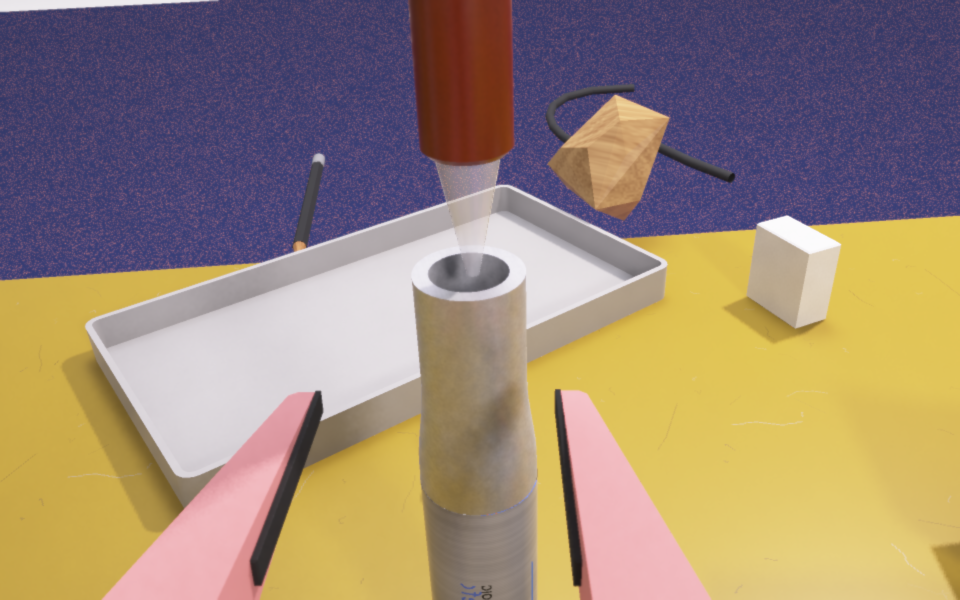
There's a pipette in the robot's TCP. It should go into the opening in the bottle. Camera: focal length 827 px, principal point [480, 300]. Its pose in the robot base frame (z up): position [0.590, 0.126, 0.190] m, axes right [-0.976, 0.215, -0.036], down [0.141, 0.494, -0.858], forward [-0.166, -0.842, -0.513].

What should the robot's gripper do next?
It's lined up and straight, so slide it straight in.

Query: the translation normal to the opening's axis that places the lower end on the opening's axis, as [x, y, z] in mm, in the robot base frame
[0.5, -1.2, 0.0]

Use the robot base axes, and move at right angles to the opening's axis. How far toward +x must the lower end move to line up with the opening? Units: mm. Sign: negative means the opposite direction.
0.5

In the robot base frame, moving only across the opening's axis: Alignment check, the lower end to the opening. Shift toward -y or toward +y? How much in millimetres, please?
1.2 mm -y

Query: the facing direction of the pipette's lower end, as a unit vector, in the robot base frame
[0.00, 0.00, -1.00]

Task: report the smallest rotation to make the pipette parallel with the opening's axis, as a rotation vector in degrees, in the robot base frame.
[0, 0, 0]

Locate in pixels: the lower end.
[473, 273]

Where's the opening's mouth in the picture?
[468, 271]

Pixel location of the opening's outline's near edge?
[469, 292]

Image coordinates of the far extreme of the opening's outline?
[467, 252]

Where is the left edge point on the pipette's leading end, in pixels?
[466, 274]

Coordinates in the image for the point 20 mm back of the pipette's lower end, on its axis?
[467, 162]

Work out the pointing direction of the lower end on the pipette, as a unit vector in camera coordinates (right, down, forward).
[0.04, 0.86, 0.51]

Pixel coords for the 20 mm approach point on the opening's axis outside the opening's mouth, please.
[463, 161]

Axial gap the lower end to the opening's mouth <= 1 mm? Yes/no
Yes

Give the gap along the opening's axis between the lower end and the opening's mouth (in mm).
0.2

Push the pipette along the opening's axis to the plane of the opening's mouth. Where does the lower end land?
[473, 274]
